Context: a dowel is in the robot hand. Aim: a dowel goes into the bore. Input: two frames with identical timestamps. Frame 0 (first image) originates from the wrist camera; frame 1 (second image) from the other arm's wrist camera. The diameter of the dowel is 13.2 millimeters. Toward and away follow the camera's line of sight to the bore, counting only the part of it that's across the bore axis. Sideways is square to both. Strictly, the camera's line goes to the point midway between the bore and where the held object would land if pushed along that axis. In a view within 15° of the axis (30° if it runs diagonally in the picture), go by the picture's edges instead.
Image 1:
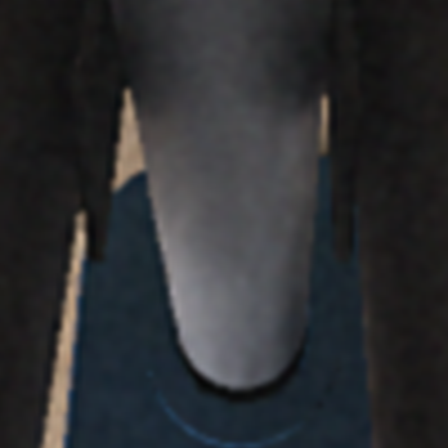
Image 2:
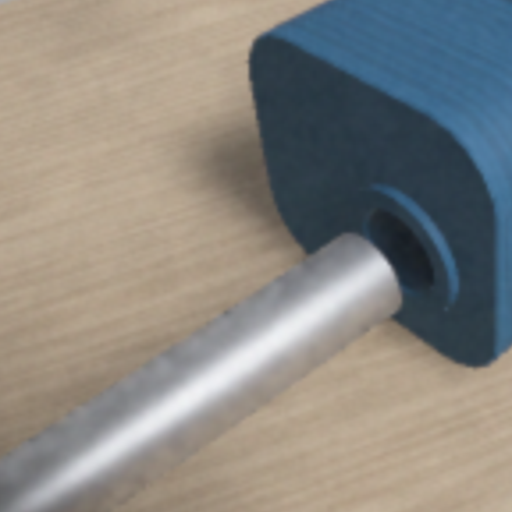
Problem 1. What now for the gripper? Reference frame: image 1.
It's lined up and straight, so guide it straight in.
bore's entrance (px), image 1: (242, 327)
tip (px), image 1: (242, 313)
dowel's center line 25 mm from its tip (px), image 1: (237, 233)
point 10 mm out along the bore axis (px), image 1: (241, 300)
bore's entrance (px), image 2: (397, 253)
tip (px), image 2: (368, 273)
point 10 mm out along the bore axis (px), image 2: (345, 290)
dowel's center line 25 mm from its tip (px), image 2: (226, 371)
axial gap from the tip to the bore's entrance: 6 mm
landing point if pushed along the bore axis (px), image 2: (397, 253)
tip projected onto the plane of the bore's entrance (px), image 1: (242, 328)
